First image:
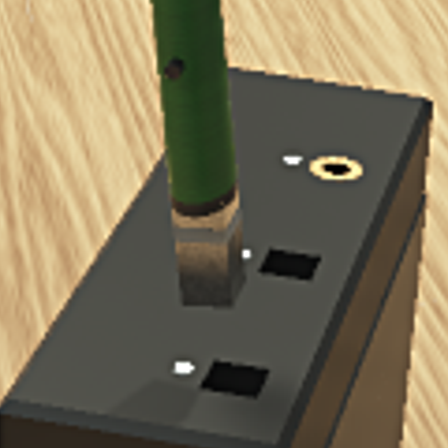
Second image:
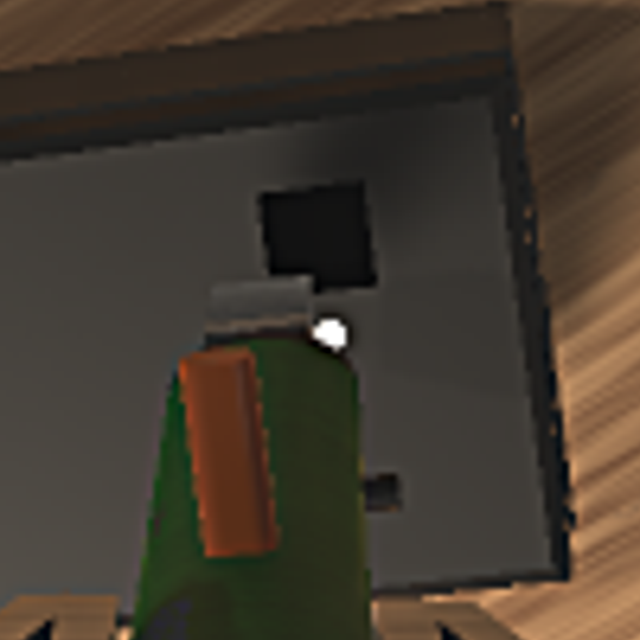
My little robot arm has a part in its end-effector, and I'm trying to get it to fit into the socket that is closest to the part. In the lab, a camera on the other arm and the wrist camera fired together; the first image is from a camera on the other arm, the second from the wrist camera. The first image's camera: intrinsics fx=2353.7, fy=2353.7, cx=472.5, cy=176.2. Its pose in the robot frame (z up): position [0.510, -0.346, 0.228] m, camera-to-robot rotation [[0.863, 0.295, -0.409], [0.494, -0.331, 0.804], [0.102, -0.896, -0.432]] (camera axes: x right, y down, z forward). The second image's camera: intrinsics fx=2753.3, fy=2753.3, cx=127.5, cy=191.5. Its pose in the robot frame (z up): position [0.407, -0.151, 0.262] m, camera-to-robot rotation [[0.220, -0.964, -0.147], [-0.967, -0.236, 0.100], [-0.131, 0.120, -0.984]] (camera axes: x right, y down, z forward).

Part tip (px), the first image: (214, 294)
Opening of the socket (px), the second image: (317, 240)
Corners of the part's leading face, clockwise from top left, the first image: (196, 279), (246, 282), (232, 309), (181, 305)
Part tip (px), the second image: (266, 326)

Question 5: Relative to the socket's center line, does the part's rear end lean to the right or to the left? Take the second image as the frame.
Right

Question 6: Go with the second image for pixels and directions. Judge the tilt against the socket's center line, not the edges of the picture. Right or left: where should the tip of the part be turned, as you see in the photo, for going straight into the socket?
right
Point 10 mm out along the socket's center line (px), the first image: (240, 304)

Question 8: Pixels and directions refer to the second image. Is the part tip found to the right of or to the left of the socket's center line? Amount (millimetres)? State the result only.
Left, 2.5 mm
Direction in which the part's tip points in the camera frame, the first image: [0.03, 0.89, 0.46]
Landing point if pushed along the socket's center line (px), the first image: (210, 361)
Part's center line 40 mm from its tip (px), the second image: (254, 565)

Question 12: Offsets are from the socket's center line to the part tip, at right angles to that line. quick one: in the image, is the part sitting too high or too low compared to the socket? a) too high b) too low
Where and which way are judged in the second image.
b

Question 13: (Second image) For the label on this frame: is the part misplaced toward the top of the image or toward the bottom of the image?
Bottom
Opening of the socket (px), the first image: (235, 379)
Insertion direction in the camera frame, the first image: [-0.10, 0.90, 0.43]
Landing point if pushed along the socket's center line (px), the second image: (278, 303)
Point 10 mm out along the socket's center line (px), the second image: (306, 262)

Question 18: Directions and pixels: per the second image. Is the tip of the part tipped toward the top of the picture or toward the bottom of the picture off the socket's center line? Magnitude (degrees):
Up, 7 degrees

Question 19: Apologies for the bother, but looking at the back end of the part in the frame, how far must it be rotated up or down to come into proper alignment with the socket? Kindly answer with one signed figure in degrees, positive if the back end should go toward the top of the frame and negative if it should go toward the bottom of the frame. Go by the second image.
+7°
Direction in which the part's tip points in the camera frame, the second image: [0.06, -0.24, 0.97]
